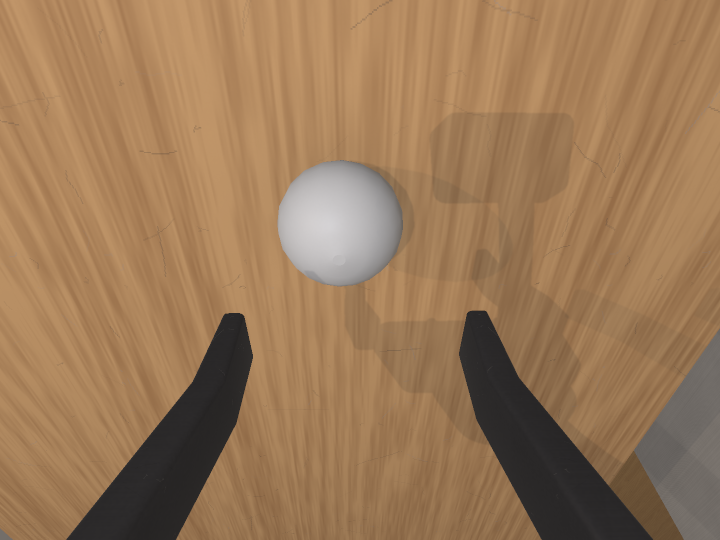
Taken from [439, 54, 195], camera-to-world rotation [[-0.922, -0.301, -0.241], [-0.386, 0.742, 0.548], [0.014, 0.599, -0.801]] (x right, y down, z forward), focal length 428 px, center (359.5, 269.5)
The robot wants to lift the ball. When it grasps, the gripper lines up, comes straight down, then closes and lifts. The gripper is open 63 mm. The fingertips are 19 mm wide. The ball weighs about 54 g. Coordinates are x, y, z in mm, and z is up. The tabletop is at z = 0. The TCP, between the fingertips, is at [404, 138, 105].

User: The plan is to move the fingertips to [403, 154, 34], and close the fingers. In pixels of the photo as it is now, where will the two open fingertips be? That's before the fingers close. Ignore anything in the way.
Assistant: [273, 244] and [413, 242]

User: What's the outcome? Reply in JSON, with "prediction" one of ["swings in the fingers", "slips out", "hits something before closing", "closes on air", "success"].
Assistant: {"prediction": "success"}
